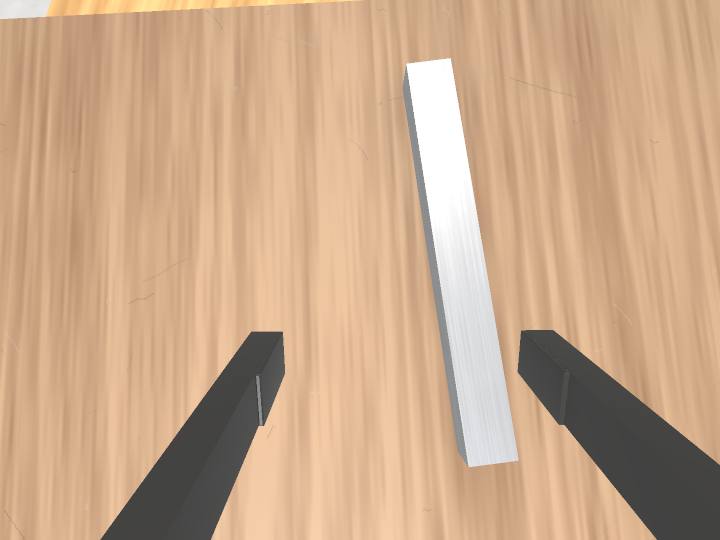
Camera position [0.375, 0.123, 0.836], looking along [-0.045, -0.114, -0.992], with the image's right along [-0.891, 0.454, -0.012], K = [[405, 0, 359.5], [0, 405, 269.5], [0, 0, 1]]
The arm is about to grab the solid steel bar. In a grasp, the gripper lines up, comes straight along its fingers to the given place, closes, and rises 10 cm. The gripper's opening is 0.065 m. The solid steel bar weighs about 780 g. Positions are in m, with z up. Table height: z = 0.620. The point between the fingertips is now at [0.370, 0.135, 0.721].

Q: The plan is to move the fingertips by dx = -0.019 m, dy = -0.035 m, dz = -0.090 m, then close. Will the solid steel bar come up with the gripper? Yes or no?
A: No
